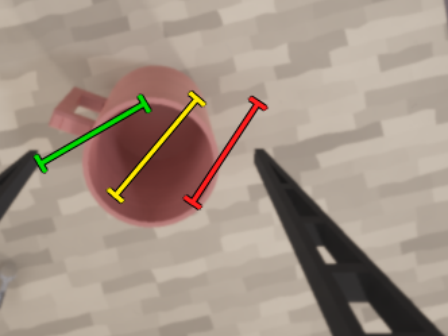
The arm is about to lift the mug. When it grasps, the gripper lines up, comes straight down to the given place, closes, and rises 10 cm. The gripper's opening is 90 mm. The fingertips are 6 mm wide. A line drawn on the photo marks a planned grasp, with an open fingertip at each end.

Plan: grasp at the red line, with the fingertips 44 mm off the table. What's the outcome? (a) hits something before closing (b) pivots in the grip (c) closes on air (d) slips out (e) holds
c
